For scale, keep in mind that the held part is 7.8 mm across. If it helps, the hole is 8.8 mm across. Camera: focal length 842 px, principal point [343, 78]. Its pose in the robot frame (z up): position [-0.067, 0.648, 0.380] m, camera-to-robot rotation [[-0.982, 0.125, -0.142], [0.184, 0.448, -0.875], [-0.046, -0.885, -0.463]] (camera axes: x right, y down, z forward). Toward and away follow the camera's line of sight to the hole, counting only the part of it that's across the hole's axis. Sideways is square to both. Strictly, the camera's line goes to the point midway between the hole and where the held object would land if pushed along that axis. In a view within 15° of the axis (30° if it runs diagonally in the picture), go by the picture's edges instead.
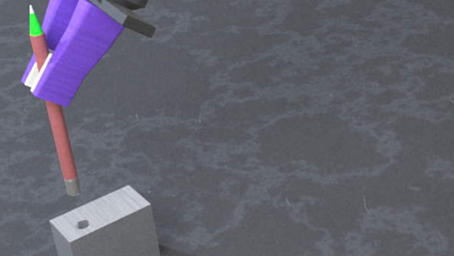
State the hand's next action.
It's lined up and straight, so guide it straight in.
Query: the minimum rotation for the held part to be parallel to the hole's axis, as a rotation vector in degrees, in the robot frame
[0, 0, 0]
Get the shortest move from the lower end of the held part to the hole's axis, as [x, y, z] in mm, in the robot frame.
[-0.3, -0.2, 0.0]
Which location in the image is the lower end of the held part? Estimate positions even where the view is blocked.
[74, 193]
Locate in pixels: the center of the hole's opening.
[82, 224]
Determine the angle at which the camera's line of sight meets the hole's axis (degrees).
55°
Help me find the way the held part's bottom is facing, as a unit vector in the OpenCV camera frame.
[0.05, 0.89, 0.46]
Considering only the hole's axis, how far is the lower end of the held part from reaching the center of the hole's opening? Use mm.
23.1 mm
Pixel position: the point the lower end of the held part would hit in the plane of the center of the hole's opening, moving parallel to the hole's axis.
[82, 224]
